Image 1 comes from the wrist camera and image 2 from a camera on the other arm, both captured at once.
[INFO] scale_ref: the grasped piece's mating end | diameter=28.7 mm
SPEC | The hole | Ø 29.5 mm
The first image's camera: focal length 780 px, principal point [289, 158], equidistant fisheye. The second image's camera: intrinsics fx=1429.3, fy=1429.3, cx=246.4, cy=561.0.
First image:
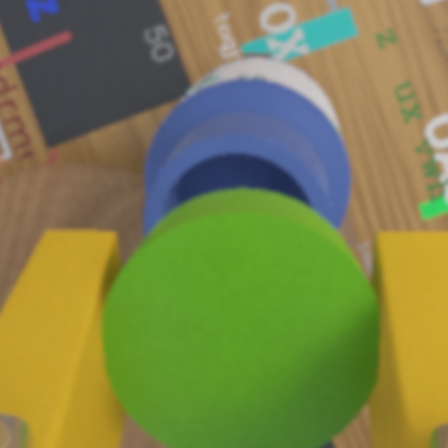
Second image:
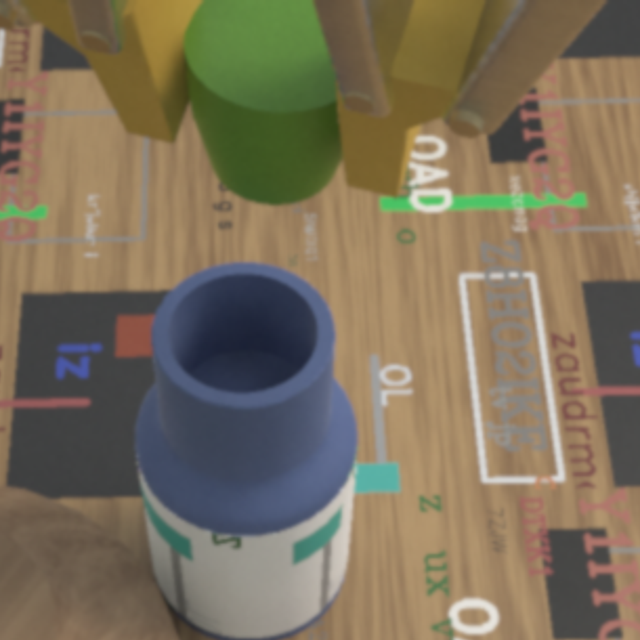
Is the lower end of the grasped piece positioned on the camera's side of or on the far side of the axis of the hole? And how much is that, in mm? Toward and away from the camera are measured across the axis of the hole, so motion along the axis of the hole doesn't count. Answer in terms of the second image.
Far side, 5.8 mm

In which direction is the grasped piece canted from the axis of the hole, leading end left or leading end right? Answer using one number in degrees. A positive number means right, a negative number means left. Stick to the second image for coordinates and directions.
-2

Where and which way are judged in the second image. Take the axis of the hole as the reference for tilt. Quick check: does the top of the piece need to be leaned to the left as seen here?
Yes.
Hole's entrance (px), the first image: [237, 229]
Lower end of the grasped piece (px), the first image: [245, 267]
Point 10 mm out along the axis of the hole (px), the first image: [233, 246]
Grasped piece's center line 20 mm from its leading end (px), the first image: [242, 330]
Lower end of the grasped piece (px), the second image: [274, 156]
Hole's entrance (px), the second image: [243, 331]
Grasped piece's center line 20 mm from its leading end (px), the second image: [278, 66]
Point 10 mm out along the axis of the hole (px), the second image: [242, 298]
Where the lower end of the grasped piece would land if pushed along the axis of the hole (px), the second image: [274, 308]
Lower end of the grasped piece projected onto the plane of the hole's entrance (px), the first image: [257, 190]
